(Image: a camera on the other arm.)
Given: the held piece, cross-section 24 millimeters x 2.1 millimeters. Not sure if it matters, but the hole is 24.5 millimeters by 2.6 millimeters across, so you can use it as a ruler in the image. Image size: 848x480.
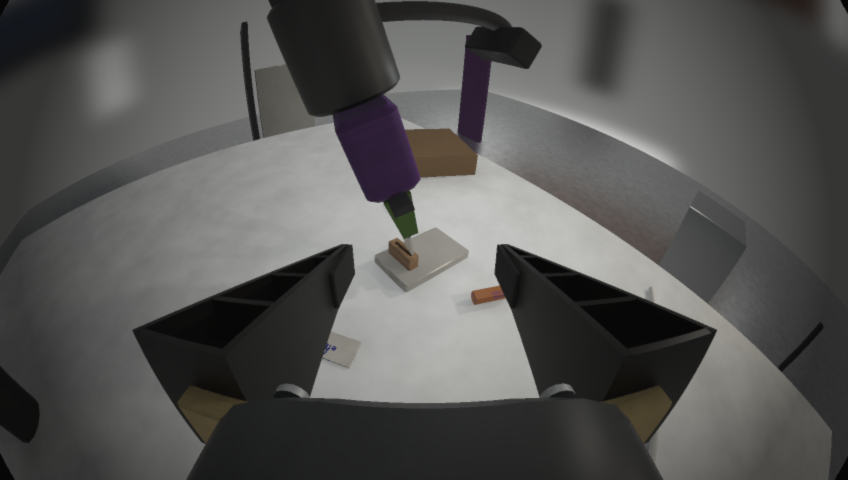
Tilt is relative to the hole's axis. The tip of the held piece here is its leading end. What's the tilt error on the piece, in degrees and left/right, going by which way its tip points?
11° right

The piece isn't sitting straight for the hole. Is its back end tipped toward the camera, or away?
Away

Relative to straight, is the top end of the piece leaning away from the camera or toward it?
It leans 16 degrees away from the camera.

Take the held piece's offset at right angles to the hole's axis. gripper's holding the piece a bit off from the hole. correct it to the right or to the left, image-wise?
to the left

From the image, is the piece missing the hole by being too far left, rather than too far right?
No

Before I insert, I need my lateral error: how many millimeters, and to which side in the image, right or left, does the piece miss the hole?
6.0 mm, right

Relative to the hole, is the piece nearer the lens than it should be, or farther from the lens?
Nearer

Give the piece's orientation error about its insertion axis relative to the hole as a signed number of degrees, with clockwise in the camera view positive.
22°
